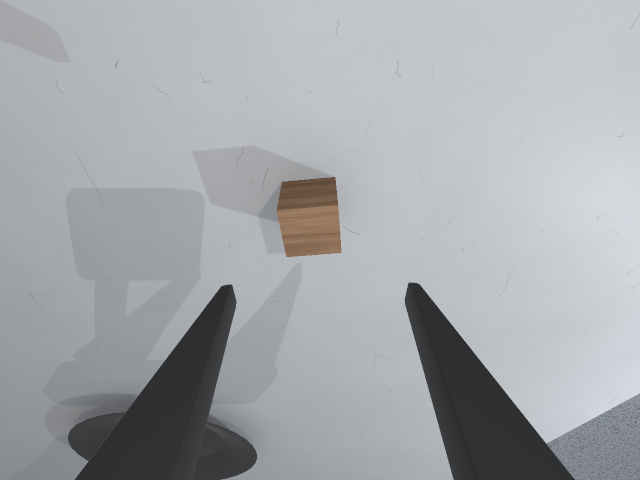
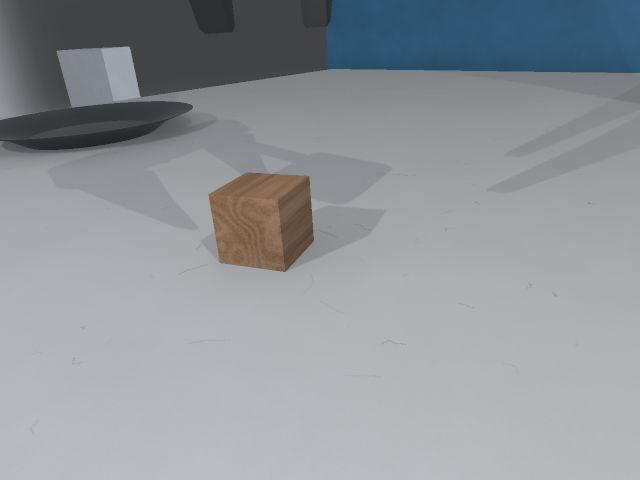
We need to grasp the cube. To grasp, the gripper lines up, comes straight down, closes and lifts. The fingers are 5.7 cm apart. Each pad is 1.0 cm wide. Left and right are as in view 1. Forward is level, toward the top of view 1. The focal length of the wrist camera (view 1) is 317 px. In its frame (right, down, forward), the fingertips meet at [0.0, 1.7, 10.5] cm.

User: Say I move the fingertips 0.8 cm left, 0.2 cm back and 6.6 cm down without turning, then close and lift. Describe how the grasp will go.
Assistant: It's held firmly, and lifts cleanly.

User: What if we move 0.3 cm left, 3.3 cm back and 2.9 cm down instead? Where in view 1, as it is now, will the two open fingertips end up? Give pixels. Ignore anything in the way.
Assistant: [252, 296] and [374, 294]

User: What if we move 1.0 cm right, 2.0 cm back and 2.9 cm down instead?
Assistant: [277, 276] and [406, 274]
